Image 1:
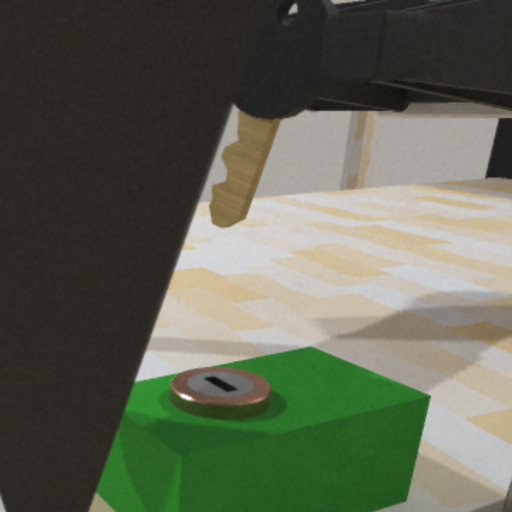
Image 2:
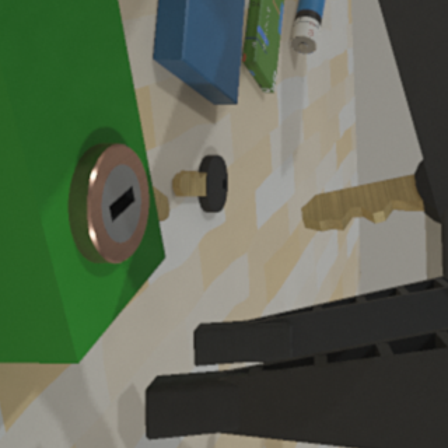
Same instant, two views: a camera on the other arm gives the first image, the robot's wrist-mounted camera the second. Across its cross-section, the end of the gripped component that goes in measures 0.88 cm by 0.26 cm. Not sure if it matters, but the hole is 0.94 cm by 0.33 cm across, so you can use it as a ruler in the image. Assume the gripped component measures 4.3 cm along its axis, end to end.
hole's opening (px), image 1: (220, 384)
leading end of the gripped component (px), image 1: (220, 225)
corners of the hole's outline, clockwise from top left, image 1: (202, 378), (214, 375), (239, 389), (227, 392)
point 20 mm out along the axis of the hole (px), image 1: (227, 297)
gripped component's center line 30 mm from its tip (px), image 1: (274, 67)
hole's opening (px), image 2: (122, 203)
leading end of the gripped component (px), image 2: (303, 218)
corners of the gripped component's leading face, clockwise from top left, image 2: (301, 208), (304, 218), (305, 227), (301, 217)
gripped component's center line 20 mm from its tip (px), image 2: (409, 195)
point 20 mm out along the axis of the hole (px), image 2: (227, 204)
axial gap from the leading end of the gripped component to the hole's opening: 34.9 mm
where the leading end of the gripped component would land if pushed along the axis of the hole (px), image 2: (115, 215)
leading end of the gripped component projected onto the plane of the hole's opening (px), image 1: (208, 380)
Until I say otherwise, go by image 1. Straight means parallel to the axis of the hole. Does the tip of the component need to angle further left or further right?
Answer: Further right
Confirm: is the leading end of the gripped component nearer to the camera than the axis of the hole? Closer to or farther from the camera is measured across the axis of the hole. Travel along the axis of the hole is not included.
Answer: no
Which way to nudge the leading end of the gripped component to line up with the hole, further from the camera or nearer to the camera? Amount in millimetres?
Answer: nearer, 1.7 mm
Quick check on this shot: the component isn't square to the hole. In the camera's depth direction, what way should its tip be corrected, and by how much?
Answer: Toward the camera, 6°
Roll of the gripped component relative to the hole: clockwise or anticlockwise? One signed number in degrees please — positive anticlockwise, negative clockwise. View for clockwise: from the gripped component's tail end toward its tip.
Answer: +17
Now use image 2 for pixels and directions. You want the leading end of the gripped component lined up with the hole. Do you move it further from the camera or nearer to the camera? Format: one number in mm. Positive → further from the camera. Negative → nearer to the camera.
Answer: +2.2
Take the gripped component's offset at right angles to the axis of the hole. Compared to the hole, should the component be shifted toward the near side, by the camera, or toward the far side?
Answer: Toward the far side, 2.2 mm.
